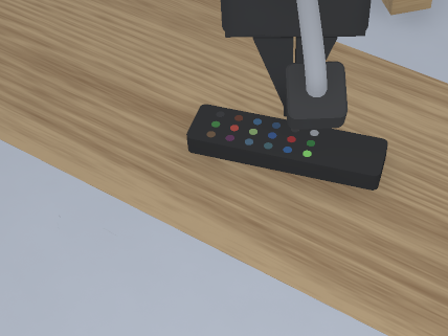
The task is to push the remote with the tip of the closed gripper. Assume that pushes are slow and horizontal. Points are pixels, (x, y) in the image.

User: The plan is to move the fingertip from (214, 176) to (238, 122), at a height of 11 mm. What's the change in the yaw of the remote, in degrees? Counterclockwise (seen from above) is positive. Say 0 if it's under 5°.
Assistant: -24
